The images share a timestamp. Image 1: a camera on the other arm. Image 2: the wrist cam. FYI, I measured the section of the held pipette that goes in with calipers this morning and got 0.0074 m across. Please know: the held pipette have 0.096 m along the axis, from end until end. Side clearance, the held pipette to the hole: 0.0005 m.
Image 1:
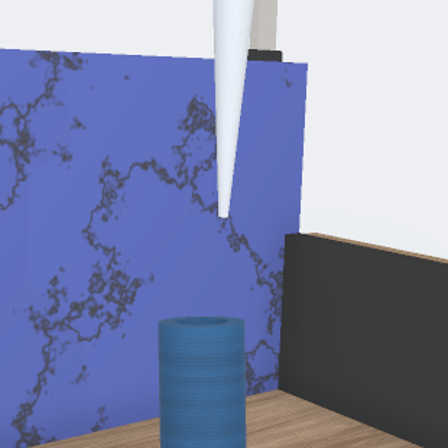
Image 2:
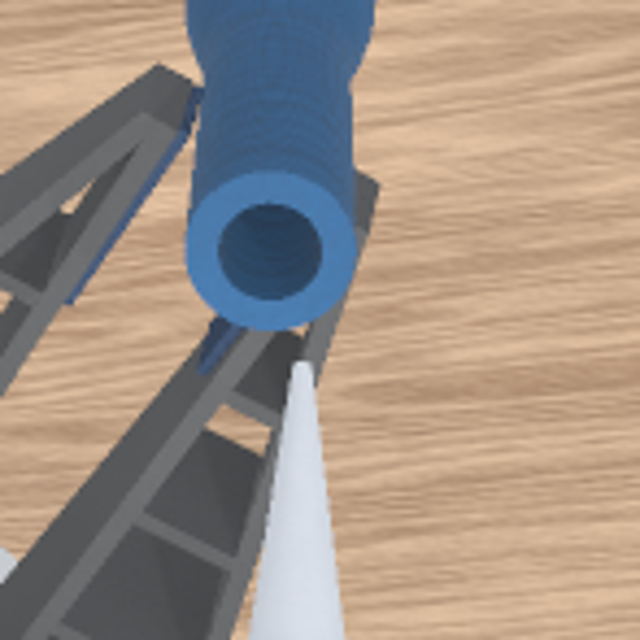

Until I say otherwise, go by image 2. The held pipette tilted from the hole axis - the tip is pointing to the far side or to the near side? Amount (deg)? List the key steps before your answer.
If it were straight, the held pipette would be seen about 25° from end-on
It's seen about 32° from end-on
Its rear end leans 32 - 25 = 7° to the far side, so its tip points to the near side
=> 7° to the near side
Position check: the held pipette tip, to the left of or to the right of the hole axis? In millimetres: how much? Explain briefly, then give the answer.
Tip at [302, 369], hole at [270, 252]
Gap along the axis ≈ 16.4 mm
Pushed straight in, it lands at [303, 283]
Its miss has a component of 33.8 px right
Scale that way ≈ 12.52 px/mm
Offset = 33.8 / 12.52 = 2.7 mm
=> 2.7 mm right
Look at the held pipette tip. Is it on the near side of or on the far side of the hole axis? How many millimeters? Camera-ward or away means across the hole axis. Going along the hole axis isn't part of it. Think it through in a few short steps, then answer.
Image 2: tip at [302, 369], hole at [270, 252]
Image 1: tip at [223, 216], hole at [201, 321]
Let g be the gap along the axis, d the offset away from image 2's camera, and s the offset to the right in image 2
s ≈ 2.7 mm
In image 2 it looks 8.6 mm out along the axis: 0.38 g + 0.92 d - 0.01 s = 8.6
In image 1 it looks 16.2 mm out along the axis: 0.99 g - 0.11 d + 0.06 s = 16.2
Solving: g = 16.5 mm, d = 2.6 mm
=> 2.6 mm to the far side
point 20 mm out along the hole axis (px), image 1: [199, 194]
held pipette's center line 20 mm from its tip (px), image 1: [229, 85]
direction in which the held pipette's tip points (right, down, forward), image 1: [-0.04, 0.98, 0.19]
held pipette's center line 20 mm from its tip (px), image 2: [299, 522]
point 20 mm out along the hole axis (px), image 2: [266, 356]
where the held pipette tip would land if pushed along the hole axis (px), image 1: [224, 321]
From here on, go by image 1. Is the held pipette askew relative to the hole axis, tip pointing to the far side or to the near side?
far side
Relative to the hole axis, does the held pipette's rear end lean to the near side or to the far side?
near side
